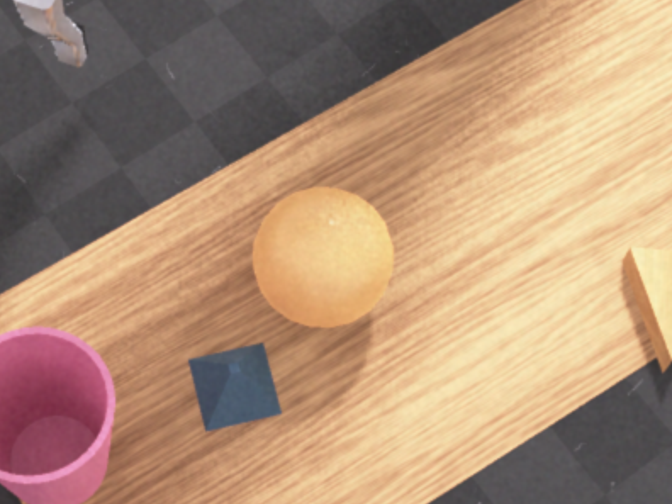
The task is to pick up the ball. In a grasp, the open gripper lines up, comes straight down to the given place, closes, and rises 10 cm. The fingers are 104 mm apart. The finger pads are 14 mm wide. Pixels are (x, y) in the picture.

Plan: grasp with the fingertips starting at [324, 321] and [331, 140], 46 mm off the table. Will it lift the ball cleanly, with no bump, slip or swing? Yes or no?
Yes
